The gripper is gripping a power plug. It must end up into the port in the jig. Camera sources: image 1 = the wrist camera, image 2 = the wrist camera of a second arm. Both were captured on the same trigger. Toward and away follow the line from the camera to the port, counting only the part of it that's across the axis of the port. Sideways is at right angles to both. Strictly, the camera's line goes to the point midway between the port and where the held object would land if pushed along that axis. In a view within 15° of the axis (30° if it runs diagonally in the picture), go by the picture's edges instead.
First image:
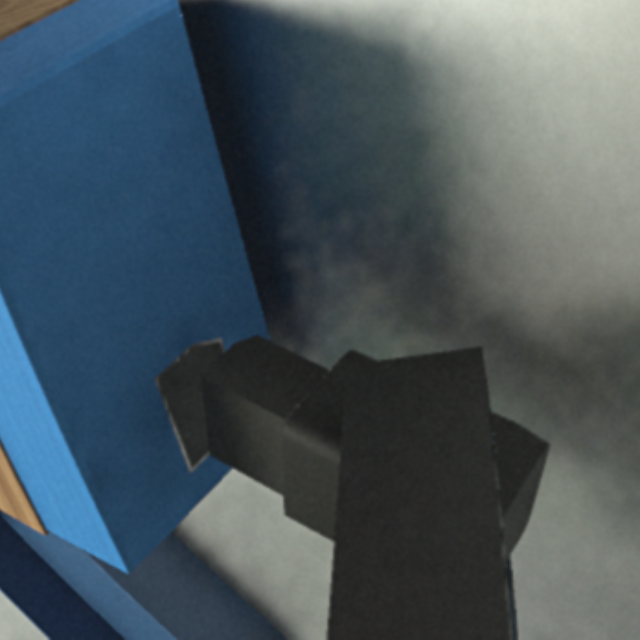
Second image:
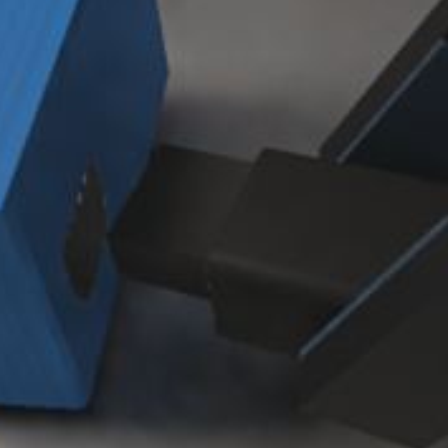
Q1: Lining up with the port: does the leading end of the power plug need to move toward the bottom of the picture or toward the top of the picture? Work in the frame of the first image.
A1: down
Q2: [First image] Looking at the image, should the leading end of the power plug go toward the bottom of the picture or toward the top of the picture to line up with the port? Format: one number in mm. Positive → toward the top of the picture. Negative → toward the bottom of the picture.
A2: -3.1
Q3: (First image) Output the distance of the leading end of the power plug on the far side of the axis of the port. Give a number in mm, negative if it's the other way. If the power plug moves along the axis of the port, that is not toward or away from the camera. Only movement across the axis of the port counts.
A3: -3.4
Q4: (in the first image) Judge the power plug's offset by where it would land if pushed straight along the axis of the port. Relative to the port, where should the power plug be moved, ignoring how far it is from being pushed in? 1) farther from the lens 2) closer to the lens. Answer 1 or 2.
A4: 1
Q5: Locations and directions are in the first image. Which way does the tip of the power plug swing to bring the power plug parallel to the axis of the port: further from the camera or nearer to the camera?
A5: further
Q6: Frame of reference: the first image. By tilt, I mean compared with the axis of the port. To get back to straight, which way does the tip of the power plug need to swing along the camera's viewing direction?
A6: Away from the camera
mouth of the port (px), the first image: [203, 398]
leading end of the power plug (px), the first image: [231, 389]
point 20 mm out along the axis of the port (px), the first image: [296, 430]
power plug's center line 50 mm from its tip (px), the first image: [506, 525]
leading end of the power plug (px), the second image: [141, 218]
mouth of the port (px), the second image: [88, 238]
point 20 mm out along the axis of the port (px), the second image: [213, 241]
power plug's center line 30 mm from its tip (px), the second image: [322, 262]
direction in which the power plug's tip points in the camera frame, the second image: [-0.92, -0.24, 0.32]
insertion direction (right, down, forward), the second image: [-0.98, -0.04, 0.18]
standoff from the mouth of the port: 7.7 mm
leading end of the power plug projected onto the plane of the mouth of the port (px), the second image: [94, 217]
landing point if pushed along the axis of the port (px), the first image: [196, 377]
